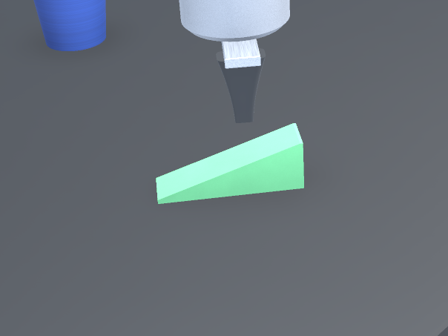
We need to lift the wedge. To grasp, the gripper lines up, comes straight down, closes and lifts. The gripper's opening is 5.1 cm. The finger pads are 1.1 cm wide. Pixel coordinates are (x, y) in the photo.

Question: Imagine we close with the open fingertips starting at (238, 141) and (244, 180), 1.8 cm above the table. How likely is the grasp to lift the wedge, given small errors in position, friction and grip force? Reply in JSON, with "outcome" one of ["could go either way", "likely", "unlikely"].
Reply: {"outcome": "likely"}
